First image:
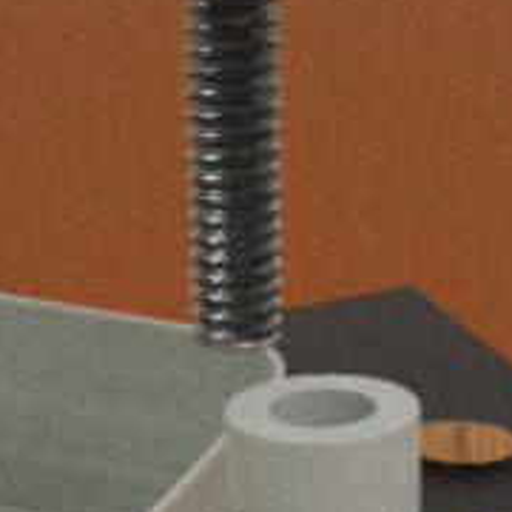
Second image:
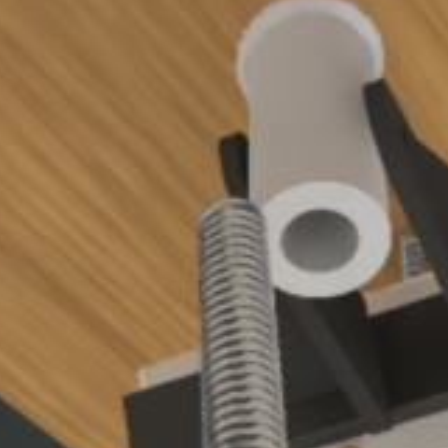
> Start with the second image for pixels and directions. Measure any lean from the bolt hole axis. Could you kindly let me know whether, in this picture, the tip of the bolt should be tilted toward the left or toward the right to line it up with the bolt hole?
The tip should be tilted toward the right.
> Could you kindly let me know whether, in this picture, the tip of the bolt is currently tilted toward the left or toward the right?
The tip is tilted toward the left.
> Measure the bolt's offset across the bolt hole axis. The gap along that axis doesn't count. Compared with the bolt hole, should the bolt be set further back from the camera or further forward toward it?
Further back
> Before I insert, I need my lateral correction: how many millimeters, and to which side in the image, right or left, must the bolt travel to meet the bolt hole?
9.7 mm, right
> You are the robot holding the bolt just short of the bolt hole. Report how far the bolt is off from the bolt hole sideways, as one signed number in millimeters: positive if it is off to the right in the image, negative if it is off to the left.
-9.7 mm
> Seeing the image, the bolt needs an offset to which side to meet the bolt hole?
The right
